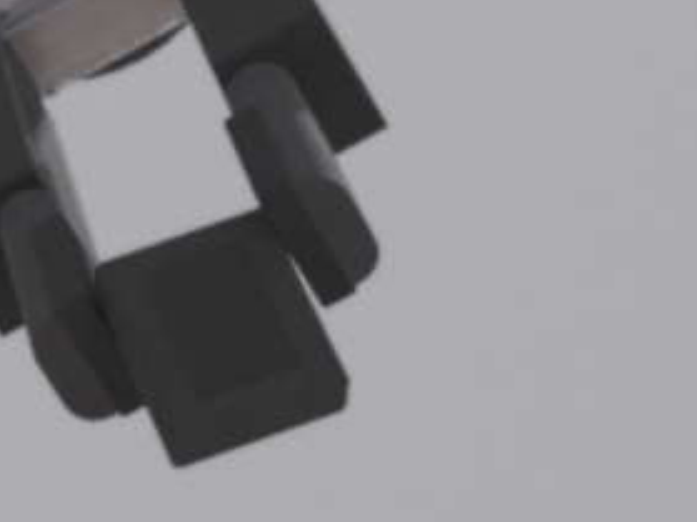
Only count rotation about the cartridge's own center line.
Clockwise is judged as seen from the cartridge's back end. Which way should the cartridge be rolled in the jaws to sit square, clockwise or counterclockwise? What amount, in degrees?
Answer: clockwise, 18°
